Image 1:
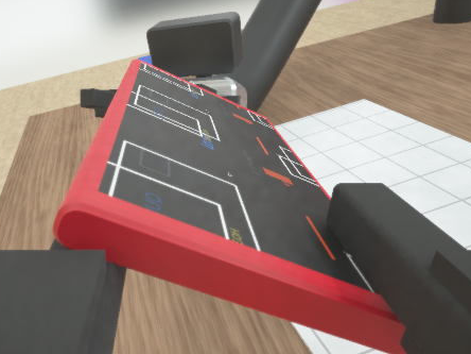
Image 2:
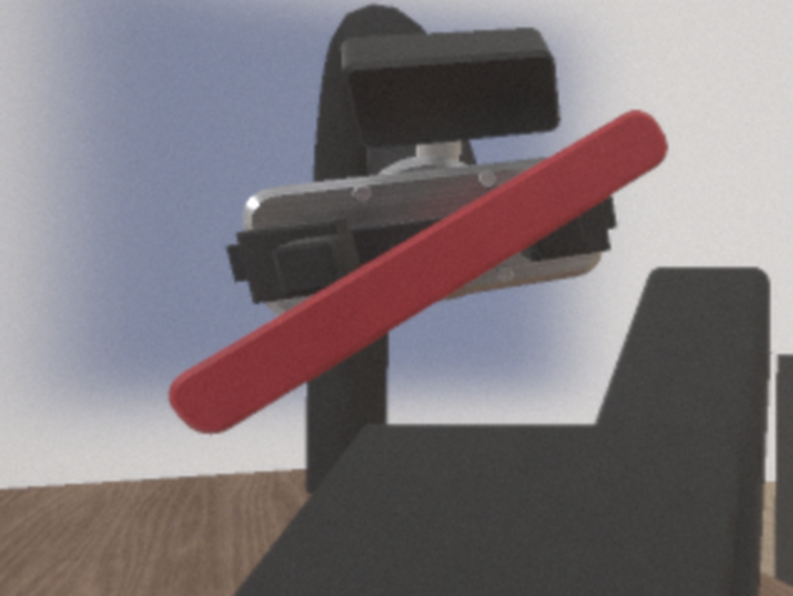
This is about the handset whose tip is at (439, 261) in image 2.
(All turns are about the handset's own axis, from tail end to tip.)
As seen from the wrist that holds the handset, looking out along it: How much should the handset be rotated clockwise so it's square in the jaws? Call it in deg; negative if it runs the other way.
-23
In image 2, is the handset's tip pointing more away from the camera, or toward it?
Toward
